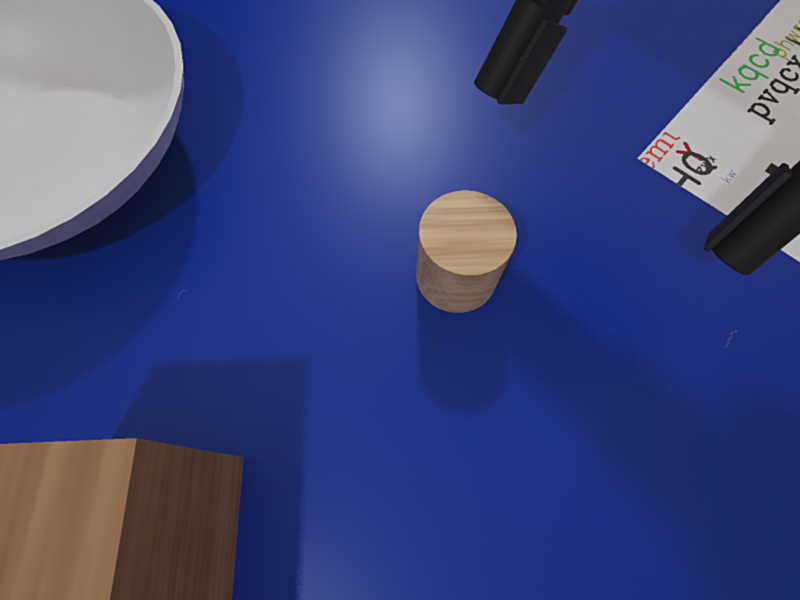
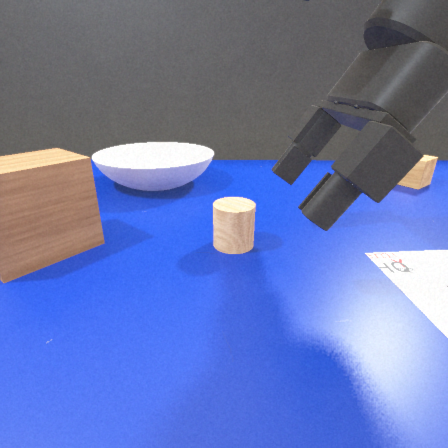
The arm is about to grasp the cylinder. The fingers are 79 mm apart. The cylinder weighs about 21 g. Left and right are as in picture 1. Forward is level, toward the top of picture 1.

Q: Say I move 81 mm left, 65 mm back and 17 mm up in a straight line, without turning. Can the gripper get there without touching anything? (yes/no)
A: yes
